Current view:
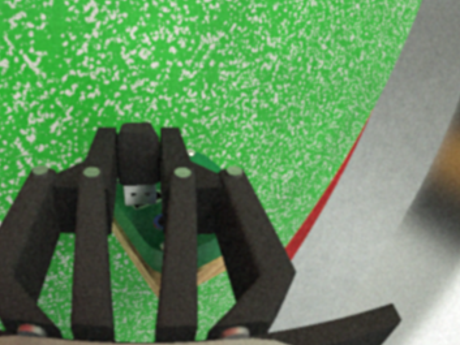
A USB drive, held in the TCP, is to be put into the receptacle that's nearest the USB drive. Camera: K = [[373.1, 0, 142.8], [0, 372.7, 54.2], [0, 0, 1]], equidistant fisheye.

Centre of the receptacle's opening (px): x=147, y=199
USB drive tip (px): x=141, y=201
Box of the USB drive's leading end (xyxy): [125, 196, 156, 205]
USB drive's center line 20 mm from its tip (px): x=138, y=161
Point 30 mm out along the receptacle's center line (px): x=143, y=138
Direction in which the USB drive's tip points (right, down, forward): [0.04, 0.93, 0.36]
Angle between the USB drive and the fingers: 88 deg
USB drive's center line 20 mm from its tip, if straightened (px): x=138, y=160
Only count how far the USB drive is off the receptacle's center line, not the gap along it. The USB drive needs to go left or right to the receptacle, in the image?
Right
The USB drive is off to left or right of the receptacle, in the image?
Left
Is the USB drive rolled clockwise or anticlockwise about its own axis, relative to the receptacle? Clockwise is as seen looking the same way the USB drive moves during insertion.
Clockwise
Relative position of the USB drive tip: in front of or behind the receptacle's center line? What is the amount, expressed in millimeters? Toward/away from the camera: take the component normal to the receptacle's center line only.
In front, 3.5 mm
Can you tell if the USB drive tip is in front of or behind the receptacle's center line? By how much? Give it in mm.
In front, 3.5 mm
